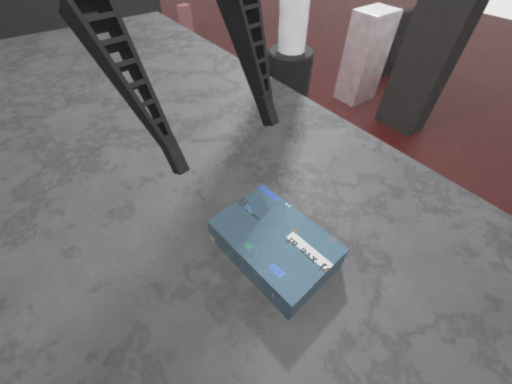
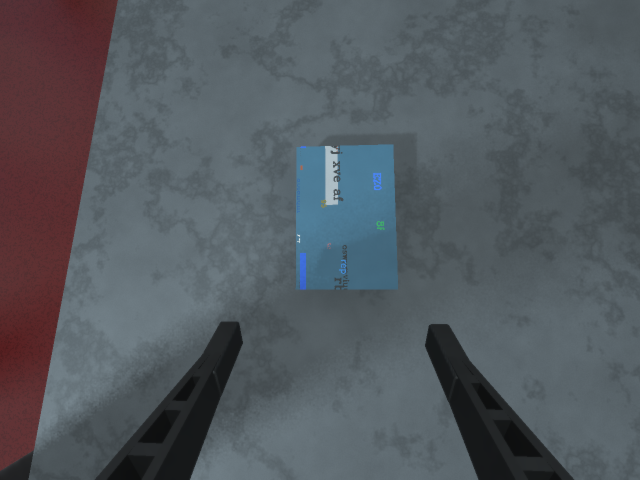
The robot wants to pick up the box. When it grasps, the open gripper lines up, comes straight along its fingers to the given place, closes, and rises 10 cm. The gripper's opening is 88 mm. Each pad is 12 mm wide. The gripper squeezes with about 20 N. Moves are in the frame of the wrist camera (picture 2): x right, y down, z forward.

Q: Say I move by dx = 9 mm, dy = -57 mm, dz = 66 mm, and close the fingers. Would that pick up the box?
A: Yes
